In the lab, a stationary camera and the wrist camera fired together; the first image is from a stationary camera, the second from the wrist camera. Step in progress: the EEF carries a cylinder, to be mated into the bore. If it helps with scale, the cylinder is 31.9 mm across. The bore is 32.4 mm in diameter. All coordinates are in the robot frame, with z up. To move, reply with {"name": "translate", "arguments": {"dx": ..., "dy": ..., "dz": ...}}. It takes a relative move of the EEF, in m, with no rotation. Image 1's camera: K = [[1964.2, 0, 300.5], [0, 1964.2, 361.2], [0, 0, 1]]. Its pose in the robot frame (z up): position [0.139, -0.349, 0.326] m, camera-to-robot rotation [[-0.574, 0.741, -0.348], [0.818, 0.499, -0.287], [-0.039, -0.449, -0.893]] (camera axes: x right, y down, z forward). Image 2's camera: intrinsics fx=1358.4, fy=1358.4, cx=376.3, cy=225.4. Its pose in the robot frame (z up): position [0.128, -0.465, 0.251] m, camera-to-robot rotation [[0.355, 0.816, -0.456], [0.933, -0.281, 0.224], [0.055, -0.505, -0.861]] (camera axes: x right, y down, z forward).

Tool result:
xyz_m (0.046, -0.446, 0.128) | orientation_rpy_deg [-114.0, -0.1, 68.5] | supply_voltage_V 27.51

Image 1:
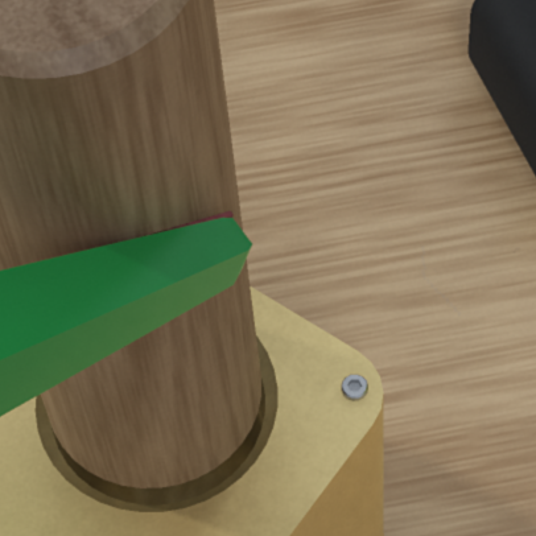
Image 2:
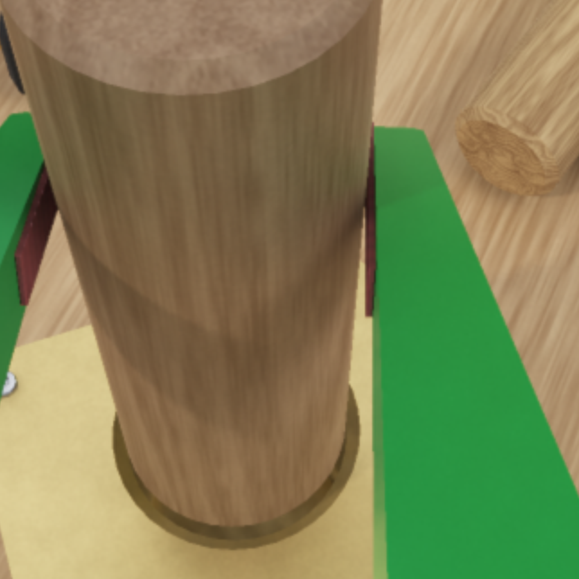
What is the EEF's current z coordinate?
0.128

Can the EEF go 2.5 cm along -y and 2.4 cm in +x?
{"name": "translate", "arguments": {"dx": 0.024, "dy": -0.025, "dz": 0.000}}

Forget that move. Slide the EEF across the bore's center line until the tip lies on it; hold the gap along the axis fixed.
{"name": "translate", "arguments": {"dx": 0.000, "dy": 0.000, "dz": 0.000}}
